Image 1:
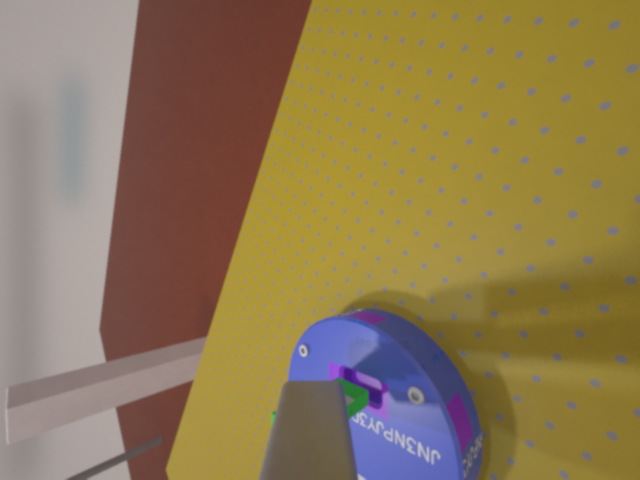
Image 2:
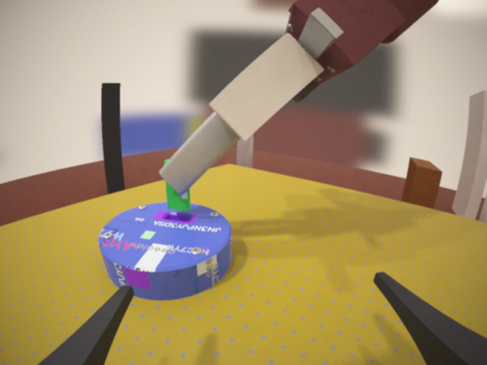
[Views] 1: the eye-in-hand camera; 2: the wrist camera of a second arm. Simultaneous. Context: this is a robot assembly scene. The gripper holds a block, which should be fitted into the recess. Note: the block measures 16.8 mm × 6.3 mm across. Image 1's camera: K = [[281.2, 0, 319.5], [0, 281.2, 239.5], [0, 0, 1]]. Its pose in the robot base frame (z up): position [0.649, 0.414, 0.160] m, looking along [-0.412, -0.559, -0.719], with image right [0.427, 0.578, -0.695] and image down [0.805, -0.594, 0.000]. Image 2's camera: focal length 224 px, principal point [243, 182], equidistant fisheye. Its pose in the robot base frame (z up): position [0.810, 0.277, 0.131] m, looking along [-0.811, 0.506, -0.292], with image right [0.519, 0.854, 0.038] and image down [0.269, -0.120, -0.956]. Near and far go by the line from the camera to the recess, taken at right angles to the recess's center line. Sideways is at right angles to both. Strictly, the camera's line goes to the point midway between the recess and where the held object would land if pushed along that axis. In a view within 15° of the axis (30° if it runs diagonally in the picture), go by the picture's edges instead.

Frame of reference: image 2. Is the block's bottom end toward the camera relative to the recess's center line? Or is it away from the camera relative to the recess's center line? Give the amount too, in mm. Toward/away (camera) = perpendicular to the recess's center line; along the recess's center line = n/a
away, 0.5 mm

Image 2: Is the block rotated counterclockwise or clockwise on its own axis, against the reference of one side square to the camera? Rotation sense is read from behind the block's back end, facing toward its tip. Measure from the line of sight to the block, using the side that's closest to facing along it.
clockwise

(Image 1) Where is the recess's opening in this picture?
[359, 386]

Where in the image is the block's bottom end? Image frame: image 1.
[352, 390]

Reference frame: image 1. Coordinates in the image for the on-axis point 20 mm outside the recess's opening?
[329, 405]

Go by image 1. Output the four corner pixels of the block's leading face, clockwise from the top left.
[337, 376], [368, 390], [368, 405], [337, 390]

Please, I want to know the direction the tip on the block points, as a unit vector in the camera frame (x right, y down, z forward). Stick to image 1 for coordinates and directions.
[0.70, 0.00, 0.72]

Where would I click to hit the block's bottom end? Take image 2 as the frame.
[179, 208]

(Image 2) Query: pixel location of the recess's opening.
[177, 216]

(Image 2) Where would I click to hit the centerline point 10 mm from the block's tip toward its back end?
[178, 195]

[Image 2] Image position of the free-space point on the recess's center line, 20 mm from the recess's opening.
[176, 191]

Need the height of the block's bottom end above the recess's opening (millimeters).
6.6 mm

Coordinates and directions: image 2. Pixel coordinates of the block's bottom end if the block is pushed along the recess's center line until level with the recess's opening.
[179, 216]

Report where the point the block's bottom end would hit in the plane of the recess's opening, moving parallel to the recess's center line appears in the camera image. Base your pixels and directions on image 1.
[361, 384]
